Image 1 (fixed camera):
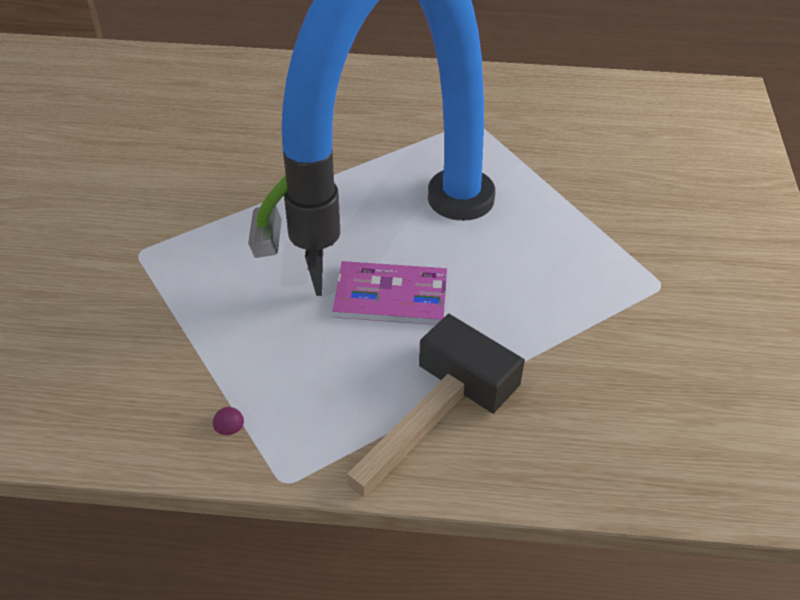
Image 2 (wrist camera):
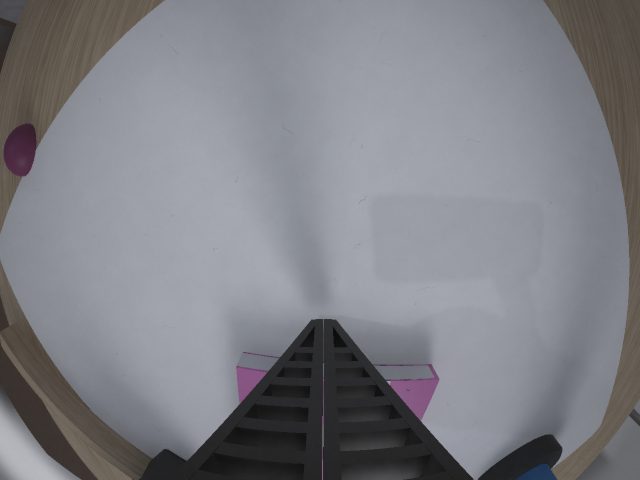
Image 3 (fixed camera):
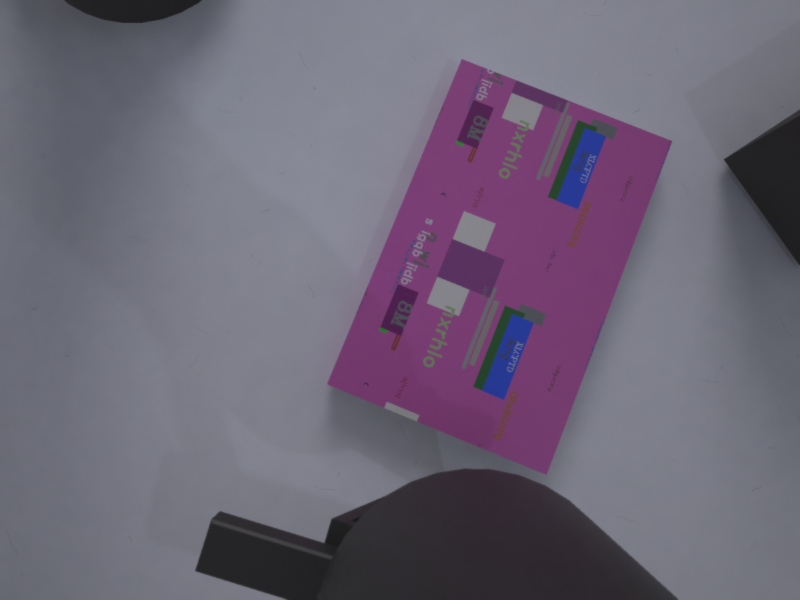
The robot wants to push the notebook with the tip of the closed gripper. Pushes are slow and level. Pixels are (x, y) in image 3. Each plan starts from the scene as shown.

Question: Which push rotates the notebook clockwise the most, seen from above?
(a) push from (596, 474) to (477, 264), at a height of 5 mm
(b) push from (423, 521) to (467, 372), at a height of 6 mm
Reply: (a)

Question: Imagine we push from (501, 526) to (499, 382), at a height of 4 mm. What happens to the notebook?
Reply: It slides along with almost no turn.

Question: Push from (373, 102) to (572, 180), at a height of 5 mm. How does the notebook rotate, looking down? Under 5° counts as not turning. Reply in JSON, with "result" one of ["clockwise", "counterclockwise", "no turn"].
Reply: {"result": "clockwise"}

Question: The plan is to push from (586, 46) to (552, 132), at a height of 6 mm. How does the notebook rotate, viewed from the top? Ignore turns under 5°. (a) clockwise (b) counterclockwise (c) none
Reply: c

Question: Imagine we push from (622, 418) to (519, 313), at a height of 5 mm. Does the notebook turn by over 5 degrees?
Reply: Yes

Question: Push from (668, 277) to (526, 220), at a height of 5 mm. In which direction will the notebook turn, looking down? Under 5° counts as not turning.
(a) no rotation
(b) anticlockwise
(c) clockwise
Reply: b

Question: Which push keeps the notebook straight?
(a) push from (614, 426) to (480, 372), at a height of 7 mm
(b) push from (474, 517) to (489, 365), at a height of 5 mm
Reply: (b)

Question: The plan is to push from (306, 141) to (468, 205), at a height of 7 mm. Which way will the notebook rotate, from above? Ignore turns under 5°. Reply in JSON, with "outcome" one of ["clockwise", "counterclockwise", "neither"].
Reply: {"outcome": "clockwise"}
